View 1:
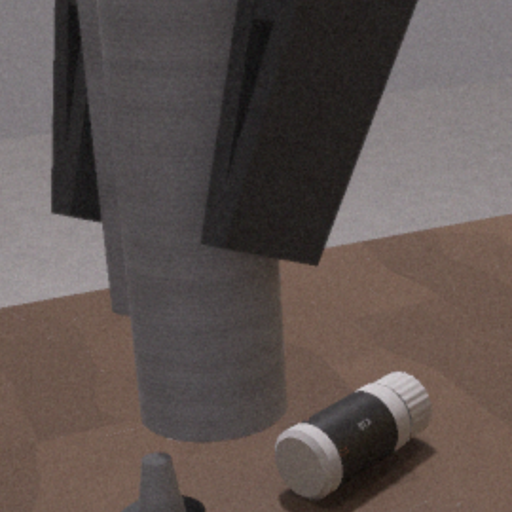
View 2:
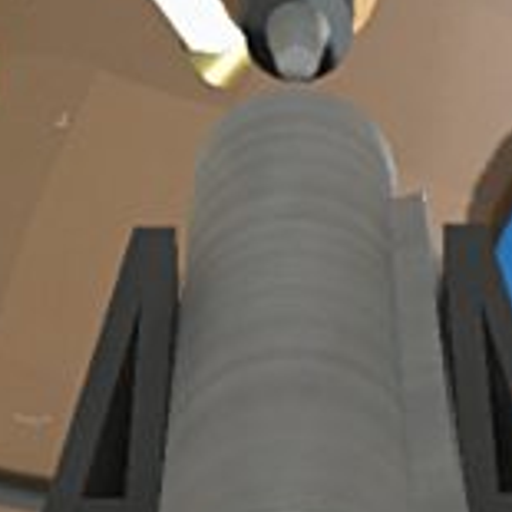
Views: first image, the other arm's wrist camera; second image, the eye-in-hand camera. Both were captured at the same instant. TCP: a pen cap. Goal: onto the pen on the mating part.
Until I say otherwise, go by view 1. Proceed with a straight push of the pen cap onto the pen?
No. Shift the pen cap 6.3 mm left and 5.6 mm to the near side. Then slide it straight on.
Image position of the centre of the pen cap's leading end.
[215, 412]
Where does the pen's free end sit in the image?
[156, 458]
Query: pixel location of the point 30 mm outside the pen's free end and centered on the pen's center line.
[126, 165]
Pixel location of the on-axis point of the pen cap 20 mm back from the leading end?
[200, 229]
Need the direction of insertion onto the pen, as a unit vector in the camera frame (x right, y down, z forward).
[0.00, 0.93, 0.37]
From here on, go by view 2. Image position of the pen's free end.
[297, 64]
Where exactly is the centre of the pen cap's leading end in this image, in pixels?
[294, 179]
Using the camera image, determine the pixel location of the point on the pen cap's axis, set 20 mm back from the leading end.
[293, 318]
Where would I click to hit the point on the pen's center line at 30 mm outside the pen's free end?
[296, 263]
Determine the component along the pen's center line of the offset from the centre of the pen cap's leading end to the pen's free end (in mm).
2.0 mm
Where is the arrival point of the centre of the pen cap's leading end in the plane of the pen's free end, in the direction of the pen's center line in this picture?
[294, 167]
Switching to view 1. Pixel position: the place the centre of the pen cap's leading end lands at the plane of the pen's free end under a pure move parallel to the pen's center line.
[216, 429]
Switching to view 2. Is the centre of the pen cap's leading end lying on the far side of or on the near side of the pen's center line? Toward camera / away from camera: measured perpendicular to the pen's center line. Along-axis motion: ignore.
far side
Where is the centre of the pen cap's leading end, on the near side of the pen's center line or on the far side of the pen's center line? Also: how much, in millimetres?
far side, 8.5 mm
